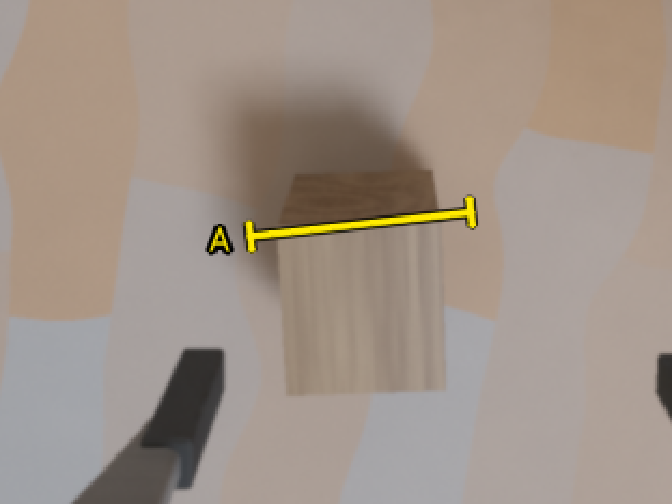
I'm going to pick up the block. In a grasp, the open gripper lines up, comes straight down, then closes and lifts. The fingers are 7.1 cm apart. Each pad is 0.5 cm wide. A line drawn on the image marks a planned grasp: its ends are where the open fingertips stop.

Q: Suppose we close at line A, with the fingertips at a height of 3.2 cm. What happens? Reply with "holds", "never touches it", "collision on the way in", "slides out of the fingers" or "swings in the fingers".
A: holds
